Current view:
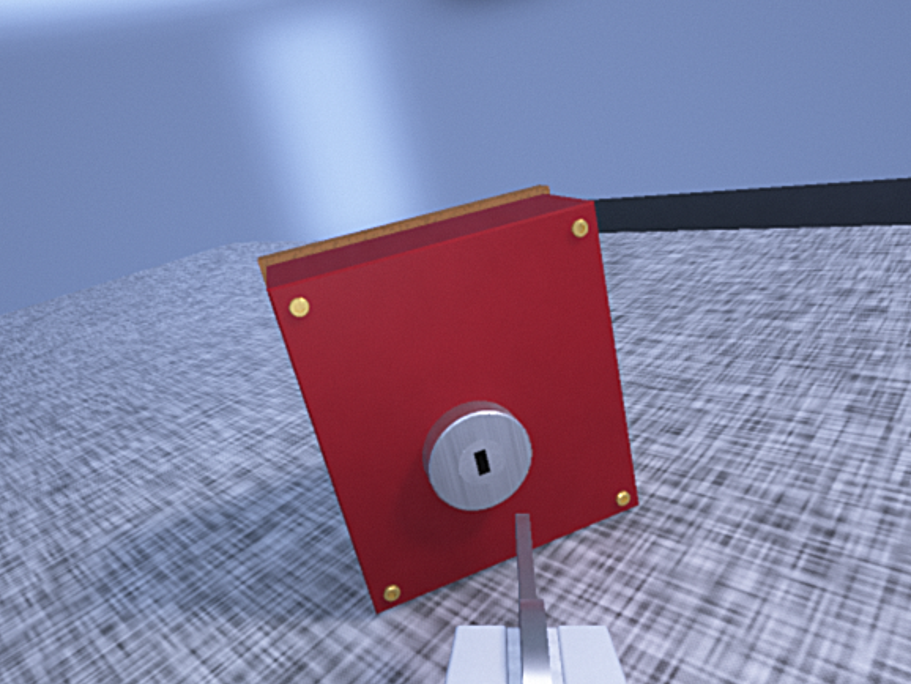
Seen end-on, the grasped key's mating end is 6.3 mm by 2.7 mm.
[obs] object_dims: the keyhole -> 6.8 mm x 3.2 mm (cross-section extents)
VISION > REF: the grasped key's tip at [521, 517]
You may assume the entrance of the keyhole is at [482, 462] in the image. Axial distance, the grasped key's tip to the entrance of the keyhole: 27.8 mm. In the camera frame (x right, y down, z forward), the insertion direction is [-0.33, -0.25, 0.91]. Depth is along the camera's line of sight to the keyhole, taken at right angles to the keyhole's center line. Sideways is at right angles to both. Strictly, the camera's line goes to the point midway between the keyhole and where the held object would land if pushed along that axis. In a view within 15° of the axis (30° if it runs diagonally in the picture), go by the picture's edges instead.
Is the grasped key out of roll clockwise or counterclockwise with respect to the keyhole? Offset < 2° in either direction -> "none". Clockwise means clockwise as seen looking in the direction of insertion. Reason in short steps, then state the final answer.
Across its tip, its midline runs from [515, 517] to [528, 517]
Matched to the keyhole, that would run from [515, 519] to [528, 516]
So it's rolled about 12° clockwise
So: clockwise

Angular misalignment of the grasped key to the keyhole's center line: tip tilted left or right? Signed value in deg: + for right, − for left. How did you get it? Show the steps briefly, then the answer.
Tip at [521, 517]
30 mm back along its center line: [529, 633]
If it were straight, that would be at [589, 615]
The difference has a component of 59.5 px left
At about 6.25 px/mm, that's 59.5 / 6.25 = 9.5 mm
Its tail end leans asin(9.5 / 30) = 18° that way, so its tip points right
So: 18
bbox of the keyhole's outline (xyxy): [473, 448, 490, 476]
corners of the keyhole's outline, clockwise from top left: [473, 452], [485, 448], [490, 471], [479, 476]
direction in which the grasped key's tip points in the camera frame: [0.00, -0.34, 0.94]
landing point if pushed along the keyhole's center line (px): [480, 458]
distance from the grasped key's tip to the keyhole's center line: 1.3 mm
